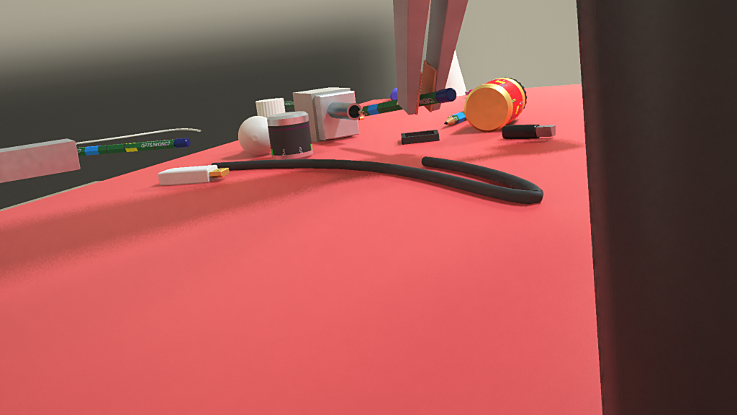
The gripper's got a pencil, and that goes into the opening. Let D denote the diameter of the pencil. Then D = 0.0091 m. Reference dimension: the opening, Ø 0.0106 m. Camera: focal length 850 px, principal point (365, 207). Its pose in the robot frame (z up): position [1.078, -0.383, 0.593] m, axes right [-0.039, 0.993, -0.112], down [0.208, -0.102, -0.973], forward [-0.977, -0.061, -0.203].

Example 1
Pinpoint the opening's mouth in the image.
(354, 111)

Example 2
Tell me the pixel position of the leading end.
(357, 112)

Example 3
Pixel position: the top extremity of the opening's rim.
(355, 105)

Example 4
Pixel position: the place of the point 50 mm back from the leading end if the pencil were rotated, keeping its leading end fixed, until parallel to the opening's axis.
(386, 115)

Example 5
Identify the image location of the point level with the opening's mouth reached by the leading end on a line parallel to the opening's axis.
(349, 112)

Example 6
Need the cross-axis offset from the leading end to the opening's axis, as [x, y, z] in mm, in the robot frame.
[-2.1, 4.0, -0.4]

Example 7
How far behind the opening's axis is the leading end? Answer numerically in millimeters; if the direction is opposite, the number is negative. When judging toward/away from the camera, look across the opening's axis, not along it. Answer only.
-5

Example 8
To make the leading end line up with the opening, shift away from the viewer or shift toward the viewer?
away

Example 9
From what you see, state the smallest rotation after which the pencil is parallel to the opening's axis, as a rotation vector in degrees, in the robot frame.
[-3, 6, -3]

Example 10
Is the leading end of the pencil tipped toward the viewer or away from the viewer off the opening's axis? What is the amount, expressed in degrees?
toward, 1 deg

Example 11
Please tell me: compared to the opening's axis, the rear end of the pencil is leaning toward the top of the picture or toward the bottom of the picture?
up

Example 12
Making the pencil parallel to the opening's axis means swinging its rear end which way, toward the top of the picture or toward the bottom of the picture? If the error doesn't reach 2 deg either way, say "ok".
down
